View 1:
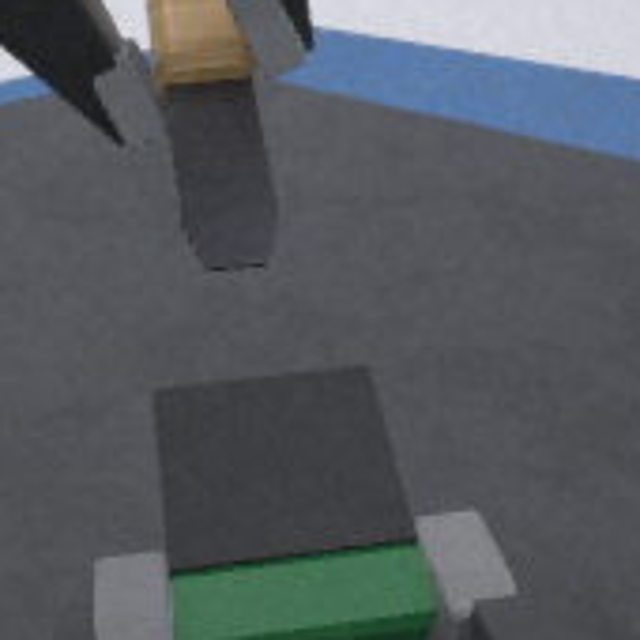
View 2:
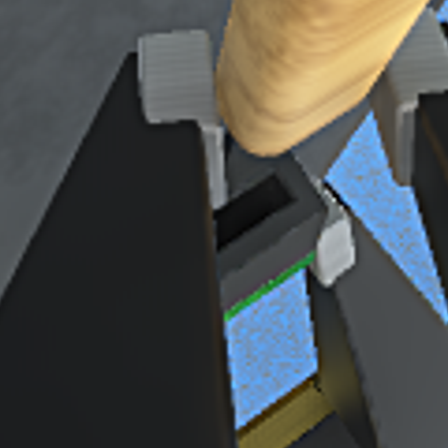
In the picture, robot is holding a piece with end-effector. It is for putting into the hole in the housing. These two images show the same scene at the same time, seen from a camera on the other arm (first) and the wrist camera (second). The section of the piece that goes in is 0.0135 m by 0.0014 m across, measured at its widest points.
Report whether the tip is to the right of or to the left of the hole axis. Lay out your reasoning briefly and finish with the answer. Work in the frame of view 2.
Tip at [251, 172], hole at [237, 215]
Gap along the axis ≈ 21.6 mm
Pushed straight in, it lands at [244, 222]
Its miss has a component of 8.2 px right
Scale that way ≈ 6.66 px/mm
Offset = 8.2 / 6.66 = 1.2 mm
Final answer: right
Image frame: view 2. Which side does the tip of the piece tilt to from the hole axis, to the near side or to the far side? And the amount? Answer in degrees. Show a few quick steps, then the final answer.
If it were straight, the piece would be seen about 19° from end-on
It's seen about 15° from end-on
Its back end leans 19 - 15 = 4° to the near side, so its tip points to the far side
Final answer: 4 degrees to the far side
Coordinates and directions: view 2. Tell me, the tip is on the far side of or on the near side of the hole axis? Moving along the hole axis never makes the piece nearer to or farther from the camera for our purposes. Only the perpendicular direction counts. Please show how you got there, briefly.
View 2: tip at [251, 172], hole at [237, 215]
View 1: tip at [238, 267], hole at [259, 407]
Let g be the gap along the axis, d the offset away from view 2's camera, and s the offset to the right in view 2
s ≈ 1.2 mm
In view 2 it looks 5.4 mm out along the axis: 0.29 g + 0.96 d - 0.01 s = 5.4
In view 1 it looks 18.6 mm out along the axis: 0.82 g - 0.47 d + 0.31 s = 18.6
Solving: g = 21.7 mm, d = -0.9 mm
Final answer: near side
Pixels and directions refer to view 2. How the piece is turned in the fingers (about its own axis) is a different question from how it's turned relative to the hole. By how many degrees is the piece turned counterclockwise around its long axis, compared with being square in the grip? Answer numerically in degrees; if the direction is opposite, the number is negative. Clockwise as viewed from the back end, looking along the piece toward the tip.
26
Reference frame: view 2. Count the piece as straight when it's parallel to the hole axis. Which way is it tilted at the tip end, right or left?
left
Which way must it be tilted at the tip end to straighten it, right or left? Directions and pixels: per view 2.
right
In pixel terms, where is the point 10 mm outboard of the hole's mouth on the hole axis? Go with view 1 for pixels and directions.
[247, 342]
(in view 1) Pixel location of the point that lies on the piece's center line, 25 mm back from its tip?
[215, 132]
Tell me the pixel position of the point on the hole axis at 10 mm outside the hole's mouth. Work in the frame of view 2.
[239, 193]
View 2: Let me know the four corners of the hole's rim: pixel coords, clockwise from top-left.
[179, 232], [275, 170], [293, 199], [197, 262]
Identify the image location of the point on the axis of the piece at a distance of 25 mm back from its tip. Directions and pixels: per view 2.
[275, 117]
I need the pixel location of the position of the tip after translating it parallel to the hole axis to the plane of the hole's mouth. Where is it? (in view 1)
[263, 399]
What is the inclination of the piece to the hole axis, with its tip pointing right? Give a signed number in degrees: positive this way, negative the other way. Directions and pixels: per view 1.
-1
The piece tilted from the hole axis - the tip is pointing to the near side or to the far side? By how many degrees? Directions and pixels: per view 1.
7 degrees to the far side
